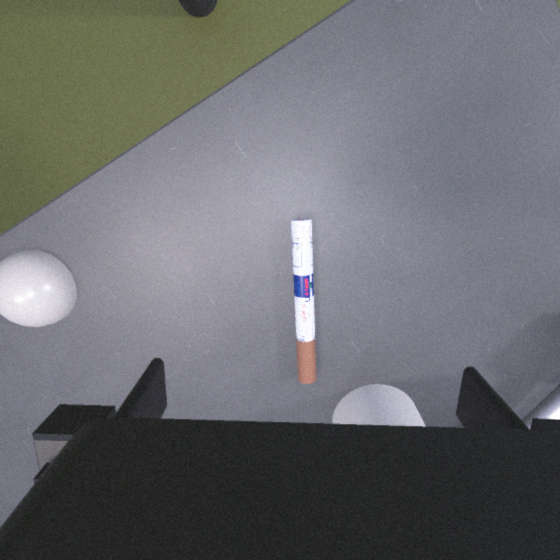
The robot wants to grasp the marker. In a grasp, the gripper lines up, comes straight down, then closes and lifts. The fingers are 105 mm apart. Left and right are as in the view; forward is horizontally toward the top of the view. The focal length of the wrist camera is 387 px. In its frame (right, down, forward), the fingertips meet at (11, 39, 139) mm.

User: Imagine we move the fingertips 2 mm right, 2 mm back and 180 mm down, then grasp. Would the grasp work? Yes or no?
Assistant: Yes

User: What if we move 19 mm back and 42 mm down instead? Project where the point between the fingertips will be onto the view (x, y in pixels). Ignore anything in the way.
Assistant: (305, 372)

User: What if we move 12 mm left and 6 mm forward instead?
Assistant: (278, 372)
